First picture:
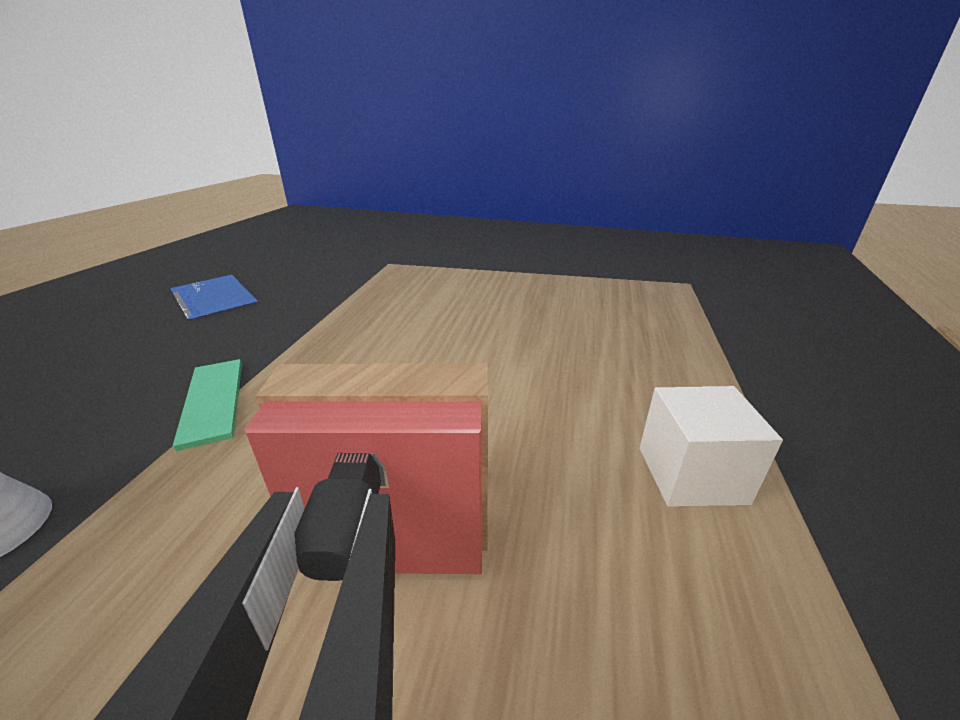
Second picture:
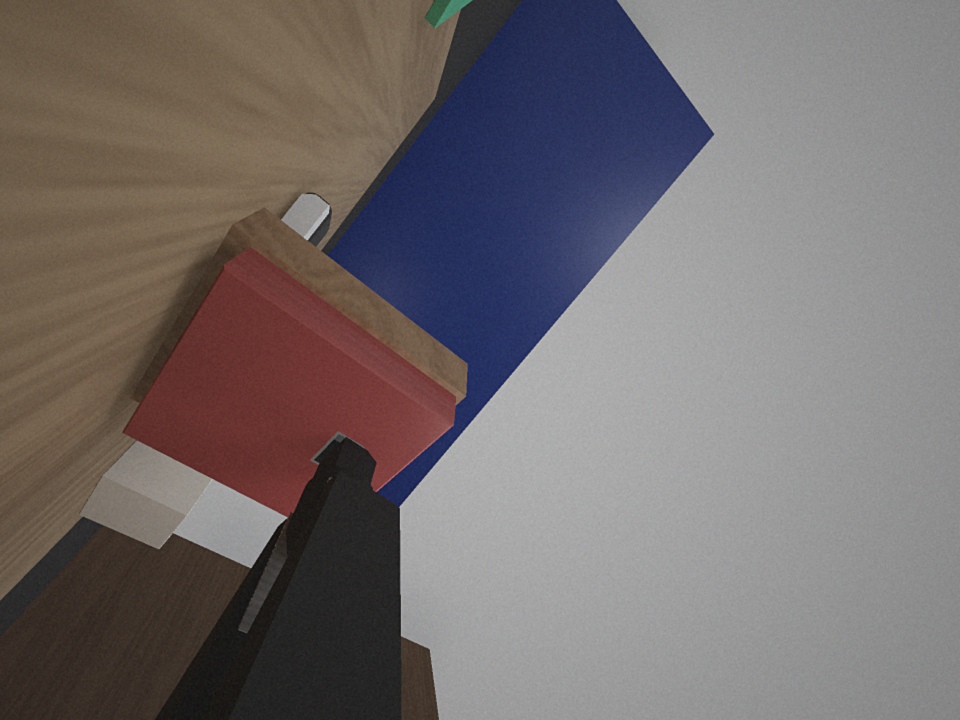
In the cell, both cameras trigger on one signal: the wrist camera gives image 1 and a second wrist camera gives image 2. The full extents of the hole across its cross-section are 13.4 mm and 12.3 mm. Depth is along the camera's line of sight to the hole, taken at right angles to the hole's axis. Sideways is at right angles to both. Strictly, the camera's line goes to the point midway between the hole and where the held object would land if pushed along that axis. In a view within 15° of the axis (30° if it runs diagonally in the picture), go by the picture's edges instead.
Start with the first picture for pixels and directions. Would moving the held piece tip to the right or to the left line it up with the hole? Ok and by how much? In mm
1.4 mm right
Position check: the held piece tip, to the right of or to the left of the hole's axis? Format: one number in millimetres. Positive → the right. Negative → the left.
-1.4
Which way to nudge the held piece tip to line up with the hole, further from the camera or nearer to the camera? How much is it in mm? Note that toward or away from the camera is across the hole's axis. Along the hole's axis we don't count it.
1.2 mm further
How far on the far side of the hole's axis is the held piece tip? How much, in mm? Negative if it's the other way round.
-1.2
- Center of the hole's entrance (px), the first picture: (360, 471)
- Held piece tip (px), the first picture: (356, 467)
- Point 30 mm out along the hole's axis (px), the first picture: (331, 565)
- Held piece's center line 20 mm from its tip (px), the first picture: (337, 525)
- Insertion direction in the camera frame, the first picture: [0.02, -0.53, 0.85]
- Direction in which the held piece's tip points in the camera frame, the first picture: [0.02, -0.53, 0.85]
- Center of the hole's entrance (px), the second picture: (344, 458)
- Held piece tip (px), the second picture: (350, 459)
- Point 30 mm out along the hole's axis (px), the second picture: (309, 551)
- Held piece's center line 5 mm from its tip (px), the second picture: (346, 472)
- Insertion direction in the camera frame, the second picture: [0.02, -0.53, 0.85]
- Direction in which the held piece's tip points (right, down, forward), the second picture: [0.02, -0.53, 0.85]
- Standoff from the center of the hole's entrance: 0.1 mm
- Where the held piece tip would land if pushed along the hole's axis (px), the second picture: (350, 459)
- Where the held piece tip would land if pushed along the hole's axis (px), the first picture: (356, 467)
